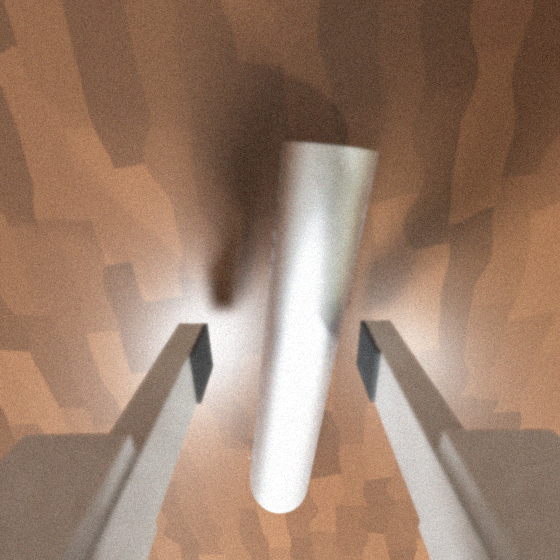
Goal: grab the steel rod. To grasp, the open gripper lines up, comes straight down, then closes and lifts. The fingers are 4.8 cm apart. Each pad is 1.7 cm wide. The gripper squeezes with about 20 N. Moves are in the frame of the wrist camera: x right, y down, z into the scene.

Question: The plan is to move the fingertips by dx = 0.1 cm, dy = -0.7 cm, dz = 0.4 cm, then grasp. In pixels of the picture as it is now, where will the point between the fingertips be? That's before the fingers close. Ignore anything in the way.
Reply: (288, 320)

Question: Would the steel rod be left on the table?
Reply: No.
